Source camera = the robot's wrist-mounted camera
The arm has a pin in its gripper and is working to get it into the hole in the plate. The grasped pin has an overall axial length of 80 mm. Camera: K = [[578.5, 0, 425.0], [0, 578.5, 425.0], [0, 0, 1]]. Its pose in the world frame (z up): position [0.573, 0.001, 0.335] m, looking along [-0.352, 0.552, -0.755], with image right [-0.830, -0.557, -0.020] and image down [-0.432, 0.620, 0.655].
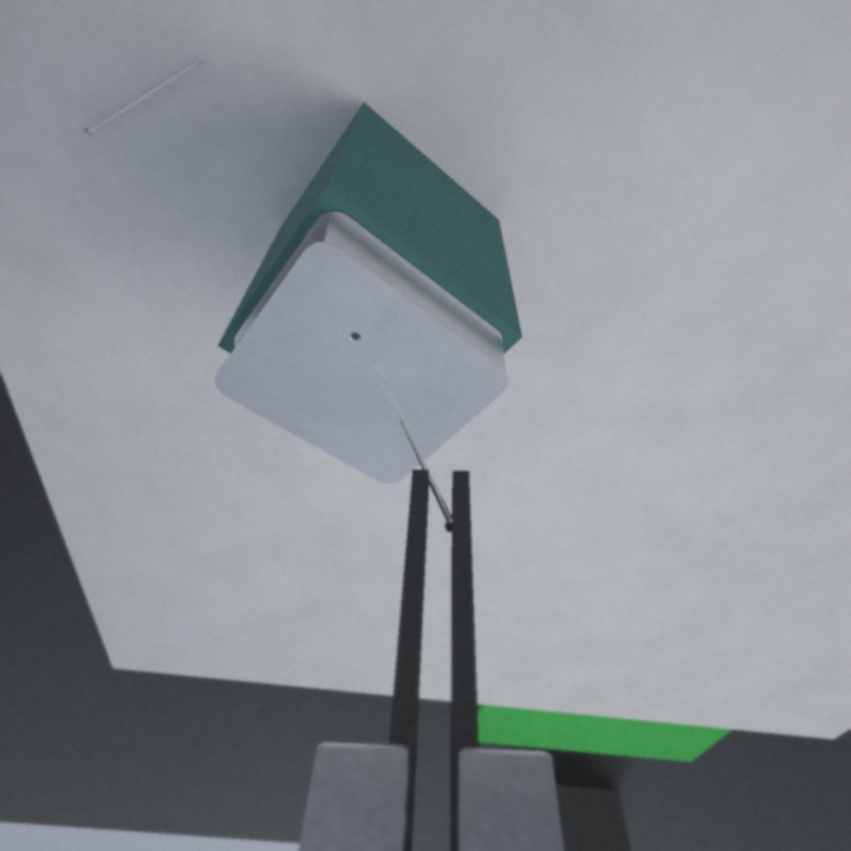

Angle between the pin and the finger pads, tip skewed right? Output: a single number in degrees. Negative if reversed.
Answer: -21
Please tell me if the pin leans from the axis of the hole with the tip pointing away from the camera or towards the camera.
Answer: Away
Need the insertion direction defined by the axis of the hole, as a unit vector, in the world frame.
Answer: [0.00, 0.00, -1.00]
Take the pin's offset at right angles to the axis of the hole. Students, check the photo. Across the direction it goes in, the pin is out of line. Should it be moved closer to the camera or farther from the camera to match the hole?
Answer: Closer
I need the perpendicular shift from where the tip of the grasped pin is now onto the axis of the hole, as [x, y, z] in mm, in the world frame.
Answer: [7.5, 1.3, 0.0]
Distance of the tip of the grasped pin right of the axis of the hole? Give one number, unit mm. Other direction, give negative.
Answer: 7.4
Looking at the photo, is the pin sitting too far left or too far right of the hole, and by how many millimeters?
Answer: Too far right, 7.4 mm
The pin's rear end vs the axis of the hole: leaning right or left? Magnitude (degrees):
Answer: Right, 19°
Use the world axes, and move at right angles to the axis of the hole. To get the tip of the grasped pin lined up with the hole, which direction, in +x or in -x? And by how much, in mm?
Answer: +x, 7.5 mm
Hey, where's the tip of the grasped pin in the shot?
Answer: (372, 358)
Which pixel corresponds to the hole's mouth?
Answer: (355, 337)
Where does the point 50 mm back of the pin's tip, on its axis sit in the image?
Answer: (416, 450)
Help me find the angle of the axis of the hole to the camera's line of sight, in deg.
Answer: 33°
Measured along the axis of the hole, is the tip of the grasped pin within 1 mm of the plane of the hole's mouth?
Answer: No
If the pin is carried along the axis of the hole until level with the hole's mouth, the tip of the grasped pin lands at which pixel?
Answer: (374, 344)
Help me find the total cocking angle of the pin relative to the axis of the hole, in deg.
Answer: 20°
